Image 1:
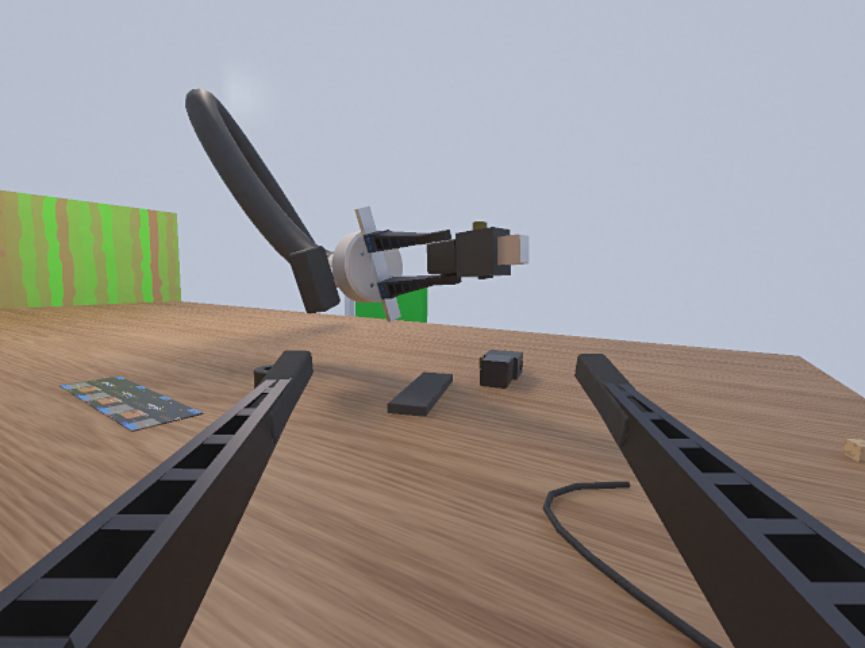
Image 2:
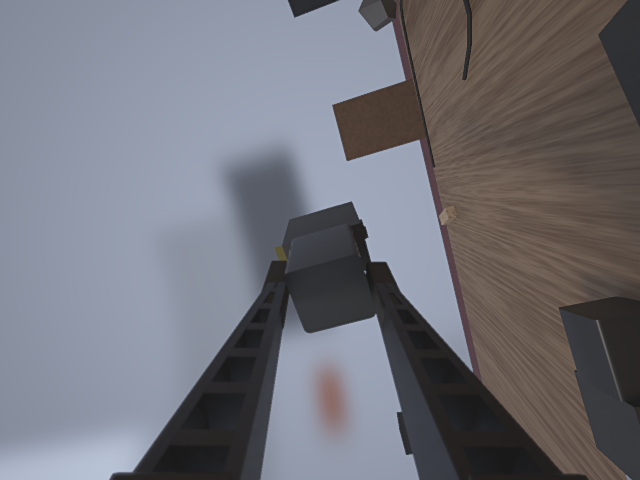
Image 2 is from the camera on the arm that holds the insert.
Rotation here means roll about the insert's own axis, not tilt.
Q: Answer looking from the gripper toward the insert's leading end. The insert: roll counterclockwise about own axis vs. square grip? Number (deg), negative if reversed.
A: +18
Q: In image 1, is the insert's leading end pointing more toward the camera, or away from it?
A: toward
